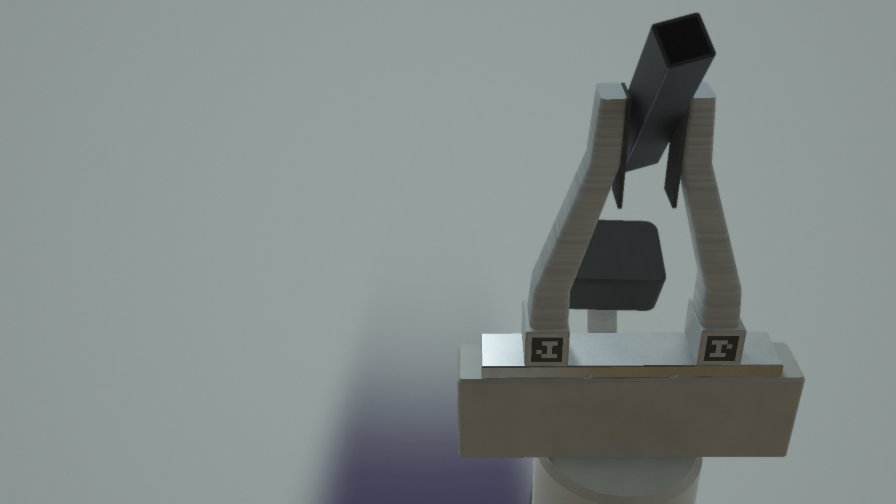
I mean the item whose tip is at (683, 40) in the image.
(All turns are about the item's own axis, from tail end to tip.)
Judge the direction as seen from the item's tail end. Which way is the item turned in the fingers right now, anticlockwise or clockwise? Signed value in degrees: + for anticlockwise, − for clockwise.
-16
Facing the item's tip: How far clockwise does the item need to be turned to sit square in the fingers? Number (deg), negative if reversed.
16
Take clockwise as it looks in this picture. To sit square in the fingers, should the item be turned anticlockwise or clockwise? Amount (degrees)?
clockwise, 16°
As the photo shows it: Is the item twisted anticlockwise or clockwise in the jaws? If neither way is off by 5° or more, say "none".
anticlockwise
